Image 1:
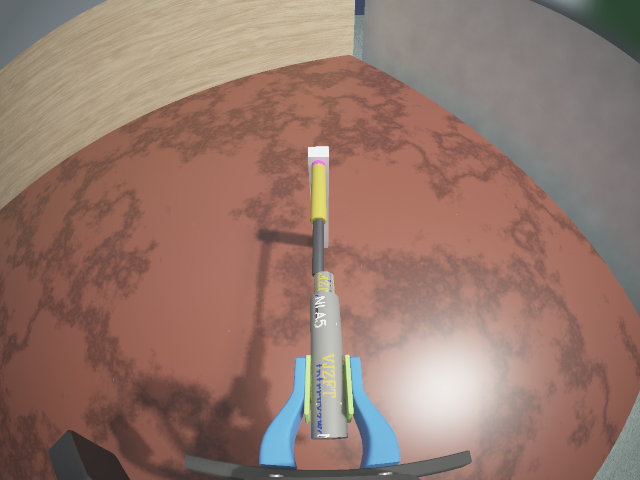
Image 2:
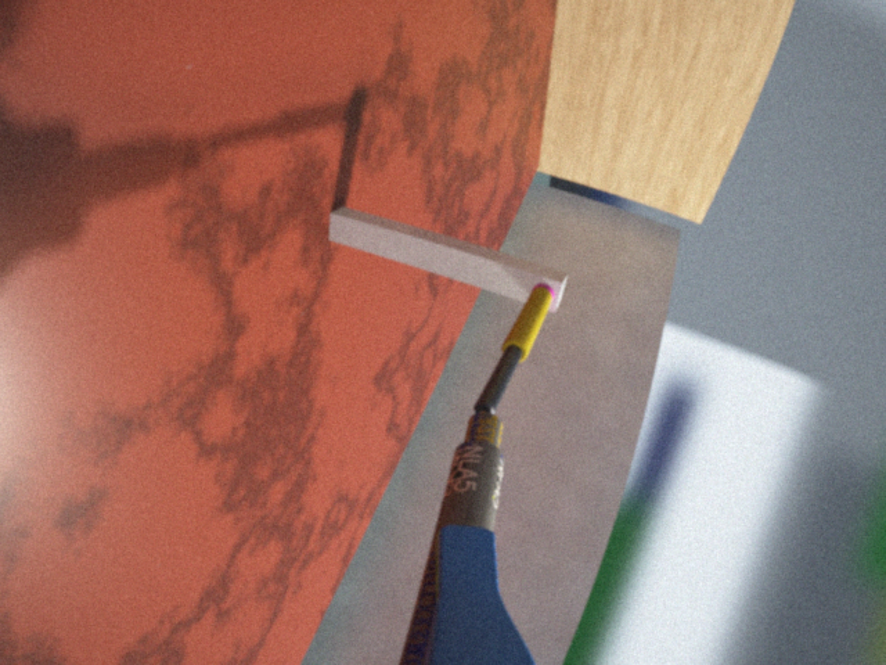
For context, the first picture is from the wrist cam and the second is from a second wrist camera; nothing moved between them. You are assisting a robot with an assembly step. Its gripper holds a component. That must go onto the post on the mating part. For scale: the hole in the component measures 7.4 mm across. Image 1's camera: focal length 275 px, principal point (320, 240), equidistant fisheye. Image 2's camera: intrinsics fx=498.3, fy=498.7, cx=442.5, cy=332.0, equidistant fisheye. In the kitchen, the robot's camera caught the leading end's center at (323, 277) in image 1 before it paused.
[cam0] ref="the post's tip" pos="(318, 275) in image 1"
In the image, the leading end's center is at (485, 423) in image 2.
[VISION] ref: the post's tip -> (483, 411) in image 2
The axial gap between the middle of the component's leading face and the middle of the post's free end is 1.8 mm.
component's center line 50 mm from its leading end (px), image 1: (326, 360)
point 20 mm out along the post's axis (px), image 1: (317, 308)
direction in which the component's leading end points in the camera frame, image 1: [-0.02, -0.71, 0.71]
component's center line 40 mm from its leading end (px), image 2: (465, 522)
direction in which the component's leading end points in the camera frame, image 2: [0.19, -0.54, 0.82]
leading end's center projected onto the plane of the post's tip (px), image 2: (487, 420)
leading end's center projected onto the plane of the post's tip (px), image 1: (323, 274)
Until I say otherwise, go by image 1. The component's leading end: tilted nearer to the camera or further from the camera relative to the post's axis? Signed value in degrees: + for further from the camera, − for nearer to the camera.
11
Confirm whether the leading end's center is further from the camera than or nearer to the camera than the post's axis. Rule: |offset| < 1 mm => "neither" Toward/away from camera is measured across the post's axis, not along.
nearer
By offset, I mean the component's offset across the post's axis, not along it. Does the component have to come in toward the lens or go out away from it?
out
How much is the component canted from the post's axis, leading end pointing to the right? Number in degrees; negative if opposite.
-1
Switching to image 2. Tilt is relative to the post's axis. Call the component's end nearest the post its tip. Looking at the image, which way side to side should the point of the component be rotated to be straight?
Right
